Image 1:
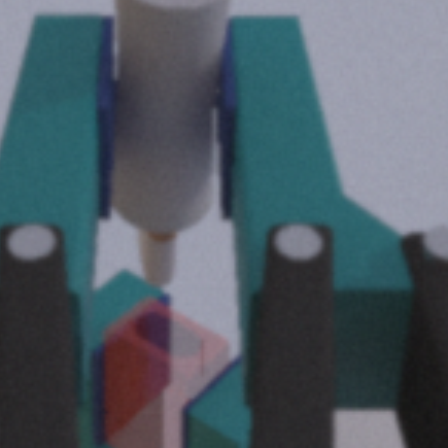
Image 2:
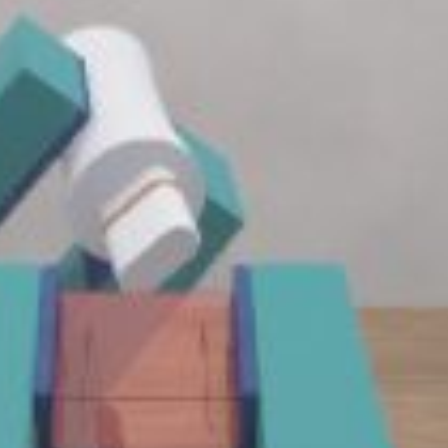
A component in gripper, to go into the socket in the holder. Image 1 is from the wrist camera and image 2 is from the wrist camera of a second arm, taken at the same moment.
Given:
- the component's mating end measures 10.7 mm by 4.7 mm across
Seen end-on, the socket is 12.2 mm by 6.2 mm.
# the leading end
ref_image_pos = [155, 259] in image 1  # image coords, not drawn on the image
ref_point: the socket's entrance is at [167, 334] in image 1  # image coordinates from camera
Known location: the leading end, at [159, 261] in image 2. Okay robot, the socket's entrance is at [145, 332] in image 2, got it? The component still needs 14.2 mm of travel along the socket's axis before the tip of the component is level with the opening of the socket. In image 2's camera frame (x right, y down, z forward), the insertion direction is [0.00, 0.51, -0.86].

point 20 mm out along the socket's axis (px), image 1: [167, 228]
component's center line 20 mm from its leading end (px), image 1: [161, 165]
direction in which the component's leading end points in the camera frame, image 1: [-0.06, 0.82, 0.57]
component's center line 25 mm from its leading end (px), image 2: [125, 169]
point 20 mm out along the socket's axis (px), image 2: [145, 224]
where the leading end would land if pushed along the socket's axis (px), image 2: [160, 340]
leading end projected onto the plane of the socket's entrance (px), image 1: [155, 333]

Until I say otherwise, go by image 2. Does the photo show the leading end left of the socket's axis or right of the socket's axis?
right

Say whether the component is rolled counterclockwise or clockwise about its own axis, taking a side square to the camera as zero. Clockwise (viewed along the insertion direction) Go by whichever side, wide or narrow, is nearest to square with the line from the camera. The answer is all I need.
clockwise

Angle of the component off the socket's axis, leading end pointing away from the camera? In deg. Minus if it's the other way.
-8

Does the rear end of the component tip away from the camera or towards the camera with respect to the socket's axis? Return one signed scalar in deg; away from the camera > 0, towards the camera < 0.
8

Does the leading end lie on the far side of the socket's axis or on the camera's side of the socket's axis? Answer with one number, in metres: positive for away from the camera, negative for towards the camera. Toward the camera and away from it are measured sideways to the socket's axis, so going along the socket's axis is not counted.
0.0010

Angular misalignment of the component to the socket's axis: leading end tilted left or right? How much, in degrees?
9° right

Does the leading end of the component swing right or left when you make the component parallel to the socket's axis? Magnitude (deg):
9° left

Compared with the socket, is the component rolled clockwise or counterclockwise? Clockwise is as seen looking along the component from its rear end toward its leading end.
clockwise
